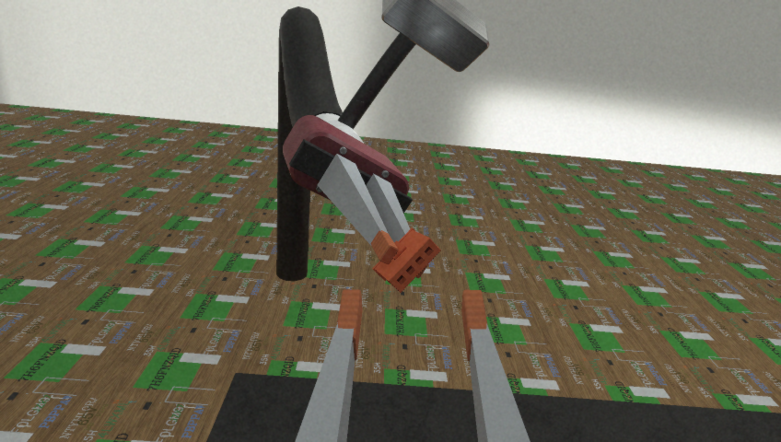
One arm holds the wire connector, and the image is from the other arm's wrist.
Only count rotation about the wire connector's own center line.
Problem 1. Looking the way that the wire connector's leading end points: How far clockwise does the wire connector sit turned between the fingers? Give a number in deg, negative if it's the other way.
-19
